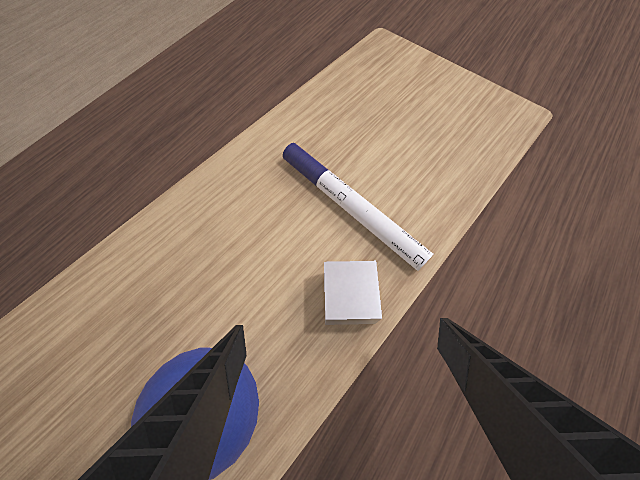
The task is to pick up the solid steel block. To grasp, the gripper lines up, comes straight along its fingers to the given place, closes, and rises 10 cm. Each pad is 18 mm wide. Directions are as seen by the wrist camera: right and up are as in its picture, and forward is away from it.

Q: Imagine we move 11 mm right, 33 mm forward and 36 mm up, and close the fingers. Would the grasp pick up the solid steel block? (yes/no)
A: no

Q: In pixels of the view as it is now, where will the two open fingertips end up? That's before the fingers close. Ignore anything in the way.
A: (277, 261) and (433, 256)

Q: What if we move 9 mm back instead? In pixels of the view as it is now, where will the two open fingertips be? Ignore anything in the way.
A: (239, 347) and (446, 340)
